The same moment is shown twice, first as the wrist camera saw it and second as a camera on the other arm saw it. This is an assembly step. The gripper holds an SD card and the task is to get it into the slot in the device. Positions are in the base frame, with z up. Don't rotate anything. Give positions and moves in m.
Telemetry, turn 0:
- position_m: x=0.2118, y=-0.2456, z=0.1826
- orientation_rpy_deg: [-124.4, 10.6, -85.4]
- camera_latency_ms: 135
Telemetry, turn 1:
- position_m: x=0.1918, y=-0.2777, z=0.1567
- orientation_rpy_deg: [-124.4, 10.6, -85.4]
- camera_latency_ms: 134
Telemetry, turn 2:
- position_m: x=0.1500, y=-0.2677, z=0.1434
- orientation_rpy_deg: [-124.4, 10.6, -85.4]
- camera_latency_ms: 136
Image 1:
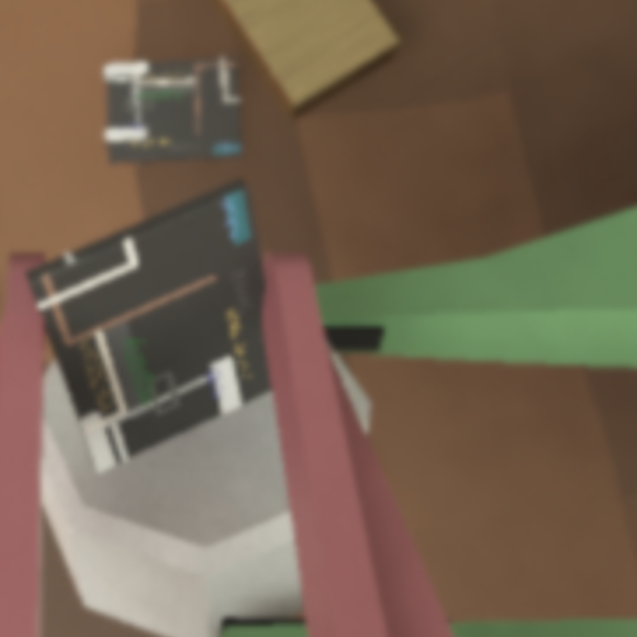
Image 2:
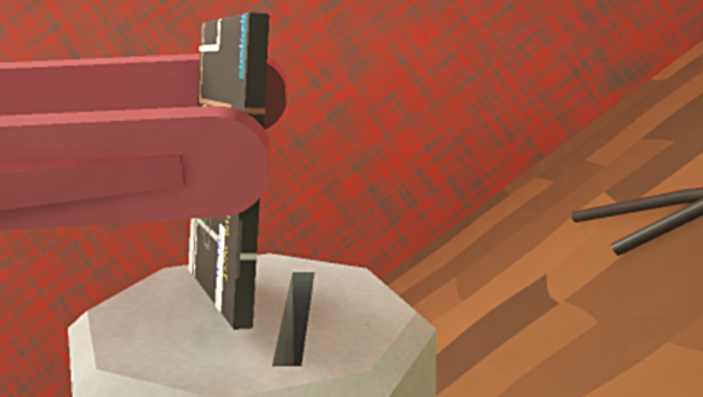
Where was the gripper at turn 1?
x=0.1918, y=-0.2777, z=0.1567
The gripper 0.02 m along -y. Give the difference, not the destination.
x=0.0000, y=-0.0200, z=0.0000
